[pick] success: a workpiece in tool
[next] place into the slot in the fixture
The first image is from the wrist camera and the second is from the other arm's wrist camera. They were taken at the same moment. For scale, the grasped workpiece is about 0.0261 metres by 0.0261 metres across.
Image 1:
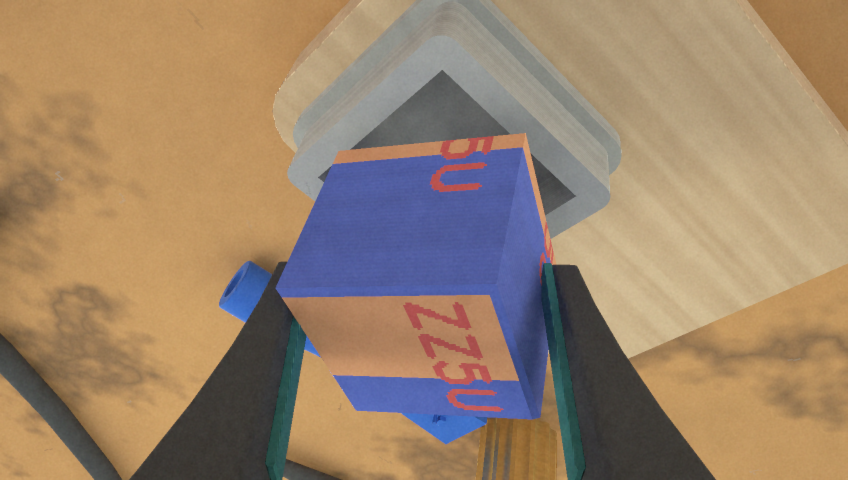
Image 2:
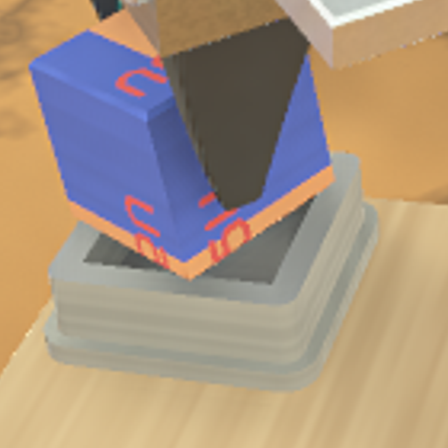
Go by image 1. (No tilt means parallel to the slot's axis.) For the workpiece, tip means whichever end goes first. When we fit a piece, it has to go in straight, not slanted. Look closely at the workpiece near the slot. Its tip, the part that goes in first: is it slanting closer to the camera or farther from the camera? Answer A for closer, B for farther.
A

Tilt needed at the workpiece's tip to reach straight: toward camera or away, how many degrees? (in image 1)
Away, 5°

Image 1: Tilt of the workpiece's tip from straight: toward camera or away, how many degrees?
Toward, 5°

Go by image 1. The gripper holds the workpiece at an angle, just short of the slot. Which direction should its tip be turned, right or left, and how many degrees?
Left, 3 degrees

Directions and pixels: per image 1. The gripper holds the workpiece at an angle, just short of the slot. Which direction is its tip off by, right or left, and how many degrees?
Right, 3 degrees

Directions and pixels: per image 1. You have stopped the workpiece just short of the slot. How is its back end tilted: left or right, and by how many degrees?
Left, 3°

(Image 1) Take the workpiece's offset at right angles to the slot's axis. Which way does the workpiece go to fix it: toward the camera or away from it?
Toward the camera, 0.9 mm.

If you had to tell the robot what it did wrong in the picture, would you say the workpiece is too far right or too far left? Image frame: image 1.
I'd say it's too far right.

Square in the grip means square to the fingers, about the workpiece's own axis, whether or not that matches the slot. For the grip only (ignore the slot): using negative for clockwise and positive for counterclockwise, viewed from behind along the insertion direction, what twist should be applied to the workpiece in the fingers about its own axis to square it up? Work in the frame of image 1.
-17°

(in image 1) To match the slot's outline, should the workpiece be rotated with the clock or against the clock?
against
